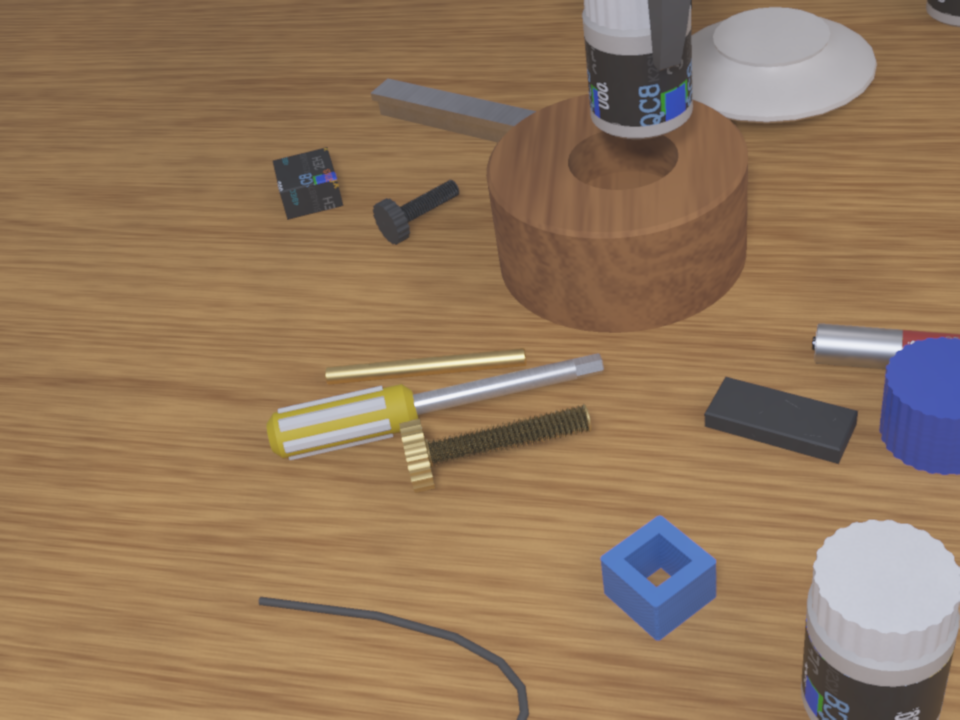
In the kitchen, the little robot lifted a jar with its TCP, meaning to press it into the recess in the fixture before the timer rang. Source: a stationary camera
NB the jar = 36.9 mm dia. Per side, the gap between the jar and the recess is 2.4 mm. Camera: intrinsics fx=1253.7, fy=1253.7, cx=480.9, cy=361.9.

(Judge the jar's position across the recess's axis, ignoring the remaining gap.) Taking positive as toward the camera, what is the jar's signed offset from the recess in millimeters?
+3.4 mm
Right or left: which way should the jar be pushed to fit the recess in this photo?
It should be pushed to the left.
